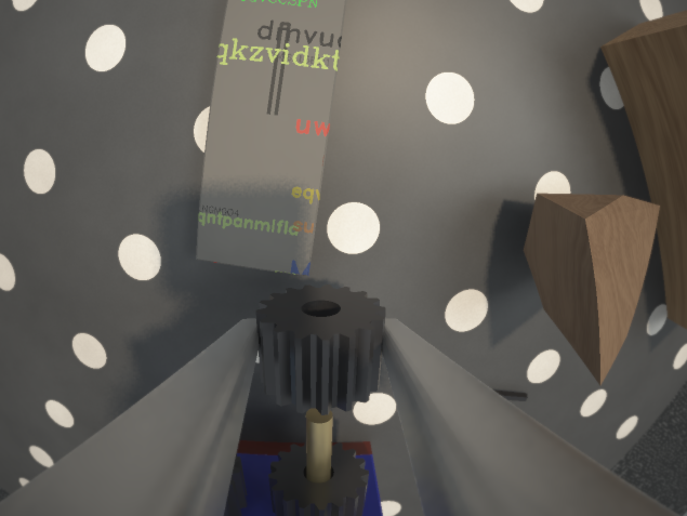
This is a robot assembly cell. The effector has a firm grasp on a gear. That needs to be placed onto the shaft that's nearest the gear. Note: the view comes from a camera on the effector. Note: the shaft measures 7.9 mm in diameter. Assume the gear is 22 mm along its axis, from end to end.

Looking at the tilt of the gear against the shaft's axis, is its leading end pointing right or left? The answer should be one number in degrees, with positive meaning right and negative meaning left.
0
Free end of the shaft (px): (319, 414)
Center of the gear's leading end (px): (320, 377)
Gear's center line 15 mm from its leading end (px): (320, 331)
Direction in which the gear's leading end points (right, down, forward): [0.00, 0.99, 0.16]
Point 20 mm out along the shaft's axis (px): (319, 360)
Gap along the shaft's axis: 14 mm
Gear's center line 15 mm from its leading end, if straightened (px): (320, 331)
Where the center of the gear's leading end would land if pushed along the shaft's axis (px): (320, 413)
